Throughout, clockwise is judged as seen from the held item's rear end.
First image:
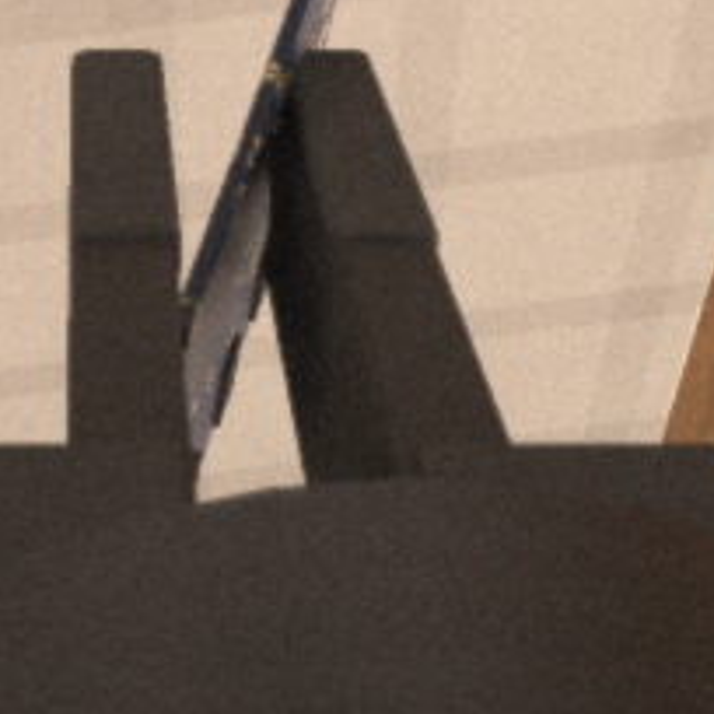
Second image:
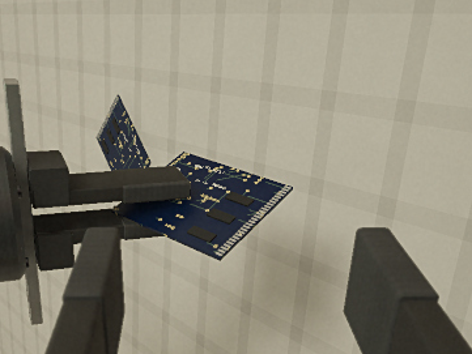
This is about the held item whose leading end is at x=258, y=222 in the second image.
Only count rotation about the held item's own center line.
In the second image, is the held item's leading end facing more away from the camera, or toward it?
toward
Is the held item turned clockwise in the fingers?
yes
